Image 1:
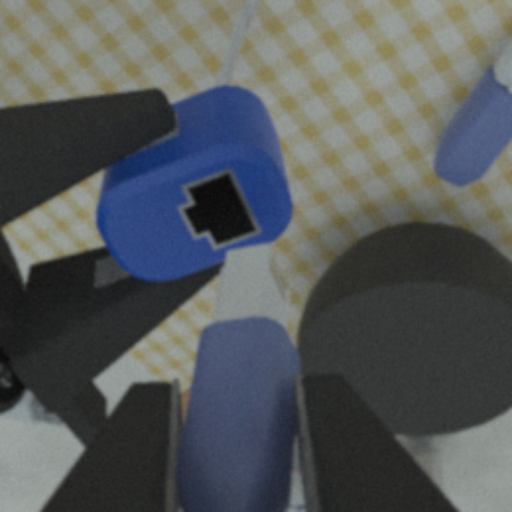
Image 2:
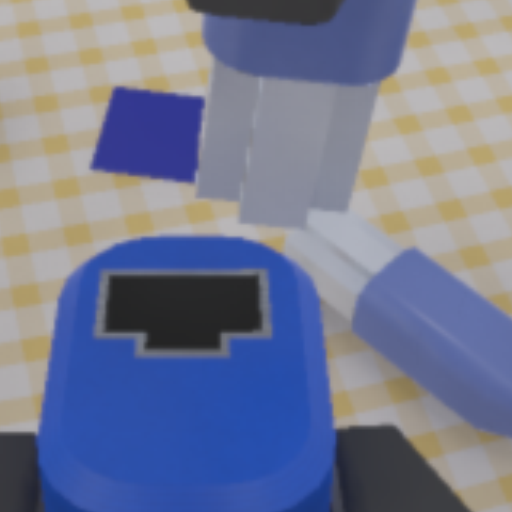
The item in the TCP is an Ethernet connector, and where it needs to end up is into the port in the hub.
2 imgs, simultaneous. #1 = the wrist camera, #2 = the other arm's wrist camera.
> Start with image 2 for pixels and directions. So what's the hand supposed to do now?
Tilt the Ethernet connector's back end 6.5° to the left and 12.1° away from the viewer, pivoting on its tip. Twist it 2.3° anticlockwise, as seen from its back end. Shift the Ethernet connector 7 mm to the left and 3 mm toward the viewer. Then guide it straight in.
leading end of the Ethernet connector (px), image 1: (259,270)
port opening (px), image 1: (222,210)
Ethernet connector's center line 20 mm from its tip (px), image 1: (247,373)
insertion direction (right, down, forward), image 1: [-0.04, -0.44, 0.90]
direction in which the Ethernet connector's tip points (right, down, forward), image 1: [0.11, -0.59, 0.80]
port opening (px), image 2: (183,303)
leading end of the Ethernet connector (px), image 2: (271,177)
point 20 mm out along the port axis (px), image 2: (178,84)
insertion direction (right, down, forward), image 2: [0.02, 0.90, 0.43]
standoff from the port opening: 10 mm
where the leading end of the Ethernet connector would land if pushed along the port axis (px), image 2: (269,279)
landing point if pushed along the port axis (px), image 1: (254,235)

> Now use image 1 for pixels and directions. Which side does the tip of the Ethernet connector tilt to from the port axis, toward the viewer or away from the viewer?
toward

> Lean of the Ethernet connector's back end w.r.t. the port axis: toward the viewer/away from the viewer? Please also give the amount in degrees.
9.8° away

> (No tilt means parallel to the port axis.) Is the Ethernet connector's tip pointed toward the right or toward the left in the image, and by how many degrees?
Toward the right, 9.6°

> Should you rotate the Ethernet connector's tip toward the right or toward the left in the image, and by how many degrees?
Toward the left, 9.6°

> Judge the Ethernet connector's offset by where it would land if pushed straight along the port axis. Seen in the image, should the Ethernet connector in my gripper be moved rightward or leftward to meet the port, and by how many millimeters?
Leftward, 5 mm

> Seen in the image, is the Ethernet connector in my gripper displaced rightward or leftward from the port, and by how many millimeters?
Rightward, 5 mm
